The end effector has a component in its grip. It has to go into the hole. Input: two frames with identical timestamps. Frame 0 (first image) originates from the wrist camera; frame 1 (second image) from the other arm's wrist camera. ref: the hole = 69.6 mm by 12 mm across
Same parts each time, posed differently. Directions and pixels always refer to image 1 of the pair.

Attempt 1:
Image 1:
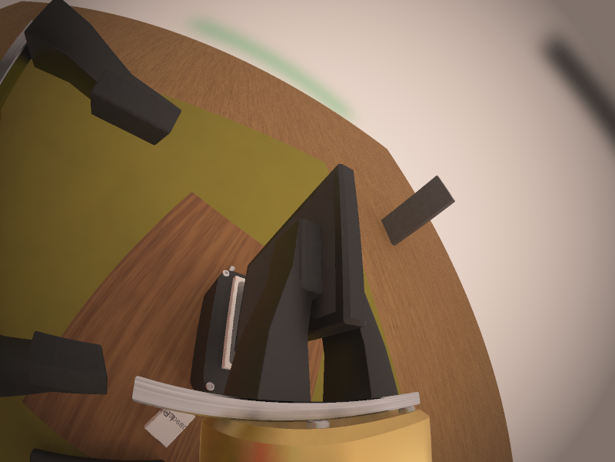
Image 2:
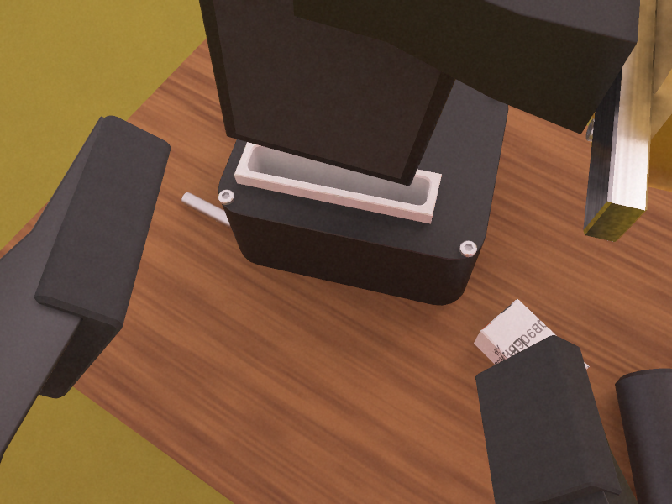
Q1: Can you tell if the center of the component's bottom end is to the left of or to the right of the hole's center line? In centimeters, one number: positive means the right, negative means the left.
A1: -0.45

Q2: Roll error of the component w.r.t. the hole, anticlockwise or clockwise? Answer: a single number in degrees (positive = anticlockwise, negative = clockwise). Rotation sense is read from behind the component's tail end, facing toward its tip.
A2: 0

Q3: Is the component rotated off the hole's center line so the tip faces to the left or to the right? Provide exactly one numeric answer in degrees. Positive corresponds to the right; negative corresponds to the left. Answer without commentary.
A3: 5

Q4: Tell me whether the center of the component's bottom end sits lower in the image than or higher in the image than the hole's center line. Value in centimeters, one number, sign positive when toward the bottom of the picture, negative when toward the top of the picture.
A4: -0.40

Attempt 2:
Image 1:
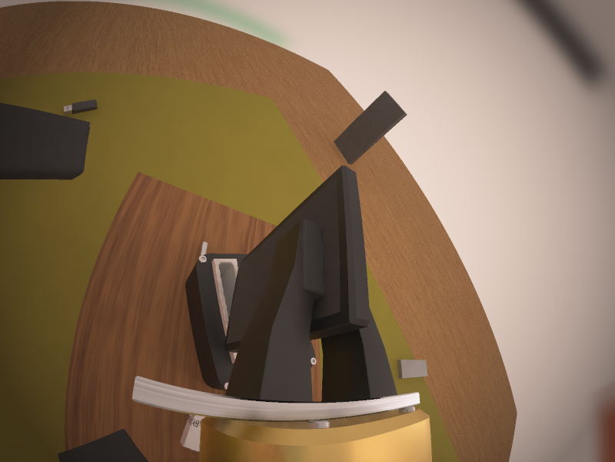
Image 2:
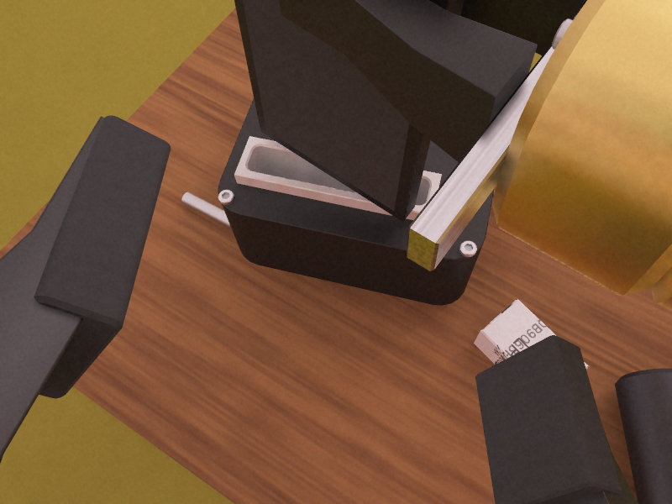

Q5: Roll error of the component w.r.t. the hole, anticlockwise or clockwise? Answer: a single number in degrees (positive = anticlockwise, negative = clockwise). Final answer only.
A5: -22

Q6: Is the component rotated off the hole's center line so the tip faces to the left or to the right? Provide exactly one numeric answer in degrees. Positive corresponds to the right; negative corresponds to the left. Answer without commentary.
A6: 1

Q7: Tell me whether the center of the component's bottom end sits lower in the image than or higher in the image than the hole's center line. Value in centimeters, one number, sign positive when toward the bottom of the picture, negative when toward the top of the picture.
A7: -0.07

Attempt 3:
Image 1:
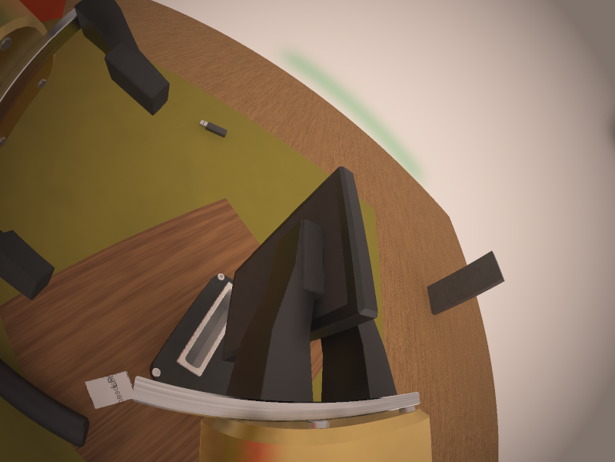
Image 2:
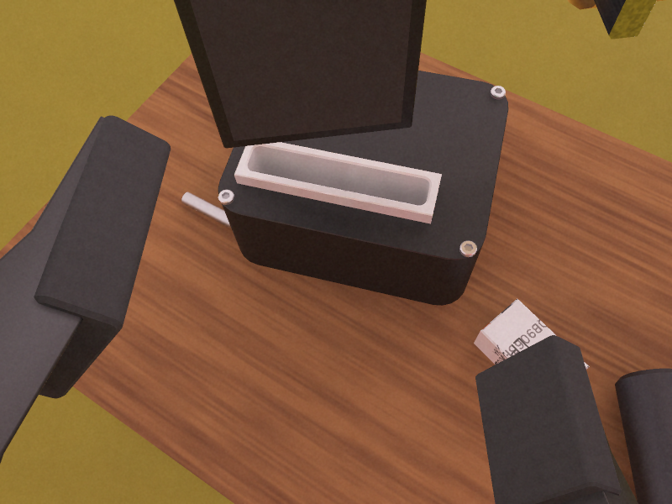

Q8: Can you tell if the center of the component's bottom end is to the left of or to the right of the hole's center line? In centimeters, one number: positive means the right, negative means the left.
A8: 0.64

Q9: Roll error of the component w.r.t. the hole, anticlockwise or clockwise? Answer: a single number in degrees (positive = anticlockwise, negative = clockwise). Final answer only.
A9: 21

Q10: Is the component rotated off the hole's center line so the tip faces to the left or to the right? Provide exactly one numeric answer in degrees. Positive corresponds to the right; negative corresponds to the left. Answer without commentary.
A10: 0

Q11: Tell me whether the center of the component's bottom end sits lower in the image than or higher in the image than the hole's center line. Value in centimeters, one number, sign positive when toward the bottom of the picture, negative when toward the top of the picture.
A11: -0.57

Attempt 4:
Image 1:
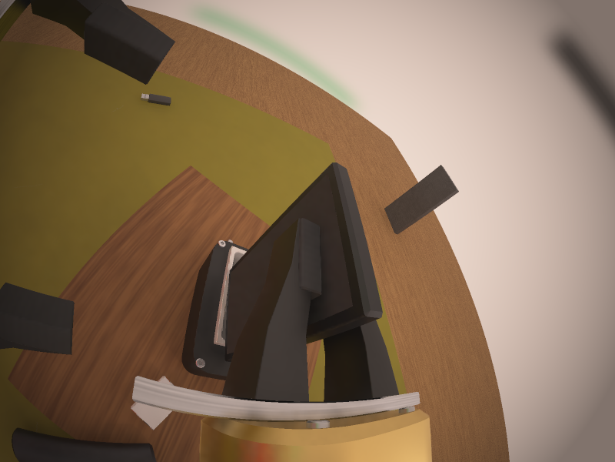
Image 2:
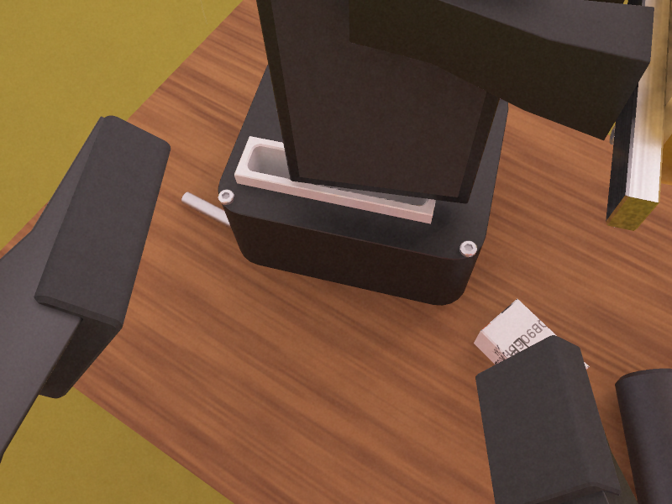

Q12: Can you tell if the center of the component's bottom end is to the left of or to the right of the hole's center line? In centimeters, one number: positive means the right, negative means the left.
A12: -0.10

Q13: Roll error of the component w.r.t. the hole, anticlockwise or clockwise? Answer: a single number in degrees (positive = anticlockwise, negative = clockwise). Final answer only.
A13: 5

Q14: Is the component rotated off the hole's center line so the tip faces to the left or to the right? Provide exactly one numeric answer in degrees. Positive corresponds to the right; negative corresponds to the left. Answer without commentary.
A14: 0

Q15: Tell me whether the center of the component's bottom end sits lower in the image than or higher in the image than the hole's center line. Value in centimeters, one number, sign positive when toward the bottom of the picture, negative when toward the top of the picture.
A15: 1.64

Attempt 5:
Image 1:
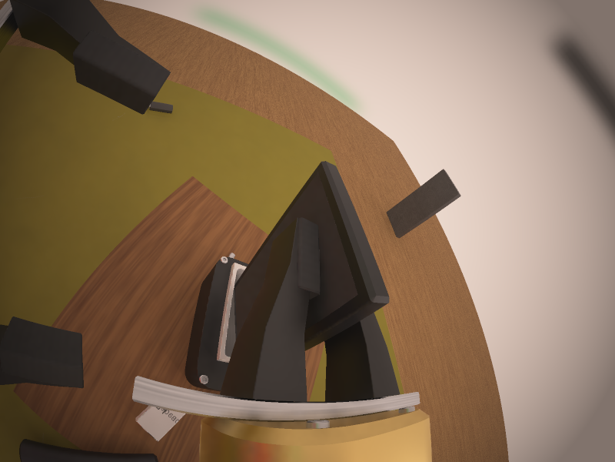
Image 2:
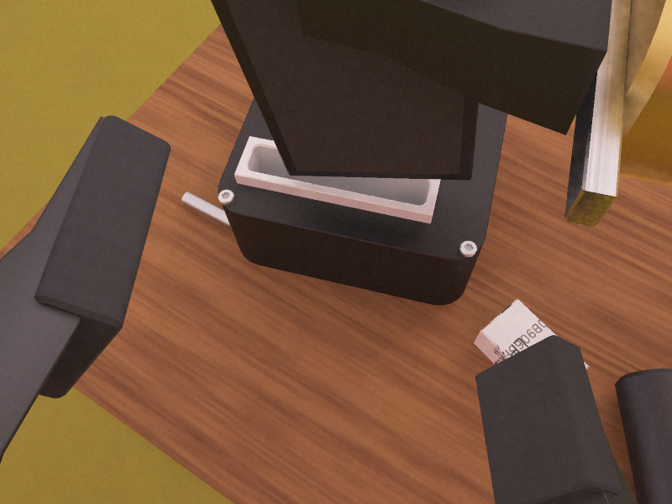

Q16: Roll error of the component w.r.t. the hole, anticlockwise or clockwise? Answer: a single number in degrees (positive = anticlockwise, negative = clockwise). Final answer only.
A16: 8

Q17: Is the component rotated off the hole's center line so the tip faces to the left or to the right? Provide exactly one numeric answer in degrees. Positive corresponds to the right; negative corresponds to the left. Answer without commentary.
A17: 5

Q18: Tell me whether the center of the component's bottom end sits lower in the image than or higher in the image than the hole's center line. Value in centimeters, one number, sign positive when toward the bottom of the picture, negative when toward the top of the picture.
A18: 1.57

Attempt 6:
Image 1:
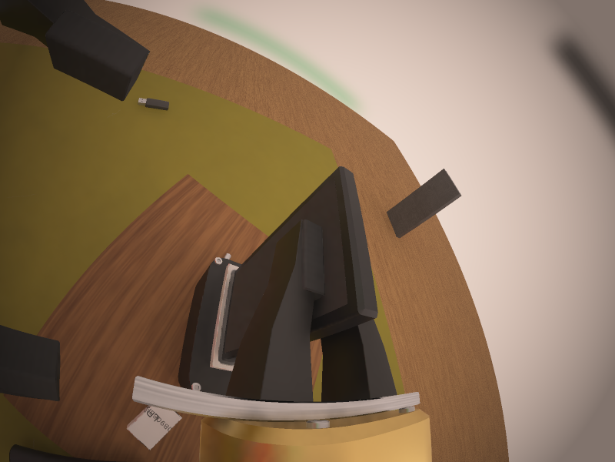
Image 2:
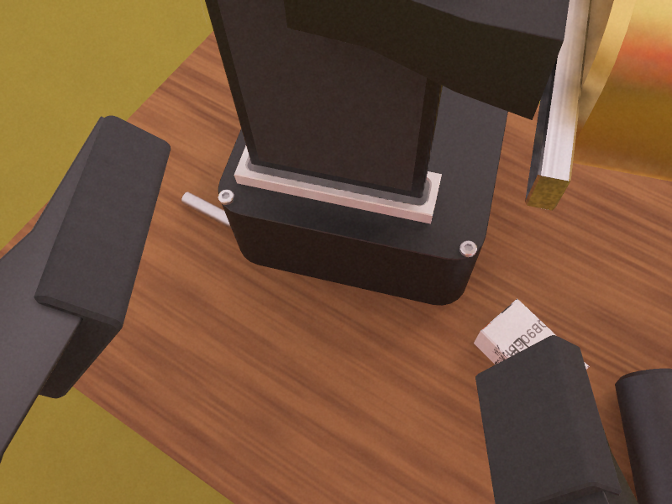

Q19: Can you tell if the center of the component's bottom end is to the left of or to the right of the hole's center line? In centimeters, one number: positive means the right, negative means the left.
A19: 0.00

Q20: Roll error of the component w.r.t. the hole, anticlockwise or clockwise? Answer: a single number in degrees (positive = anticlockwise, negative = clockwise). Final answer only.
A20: 0

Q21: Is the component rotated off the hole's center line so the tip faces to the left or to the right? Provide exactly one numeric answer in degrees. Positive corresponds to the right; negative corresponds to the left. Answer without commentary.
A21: 0

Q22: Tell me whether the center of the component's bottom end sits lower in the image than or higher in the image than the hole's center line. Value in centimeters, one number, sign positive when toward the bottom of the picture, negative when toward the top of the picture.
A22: 0.00
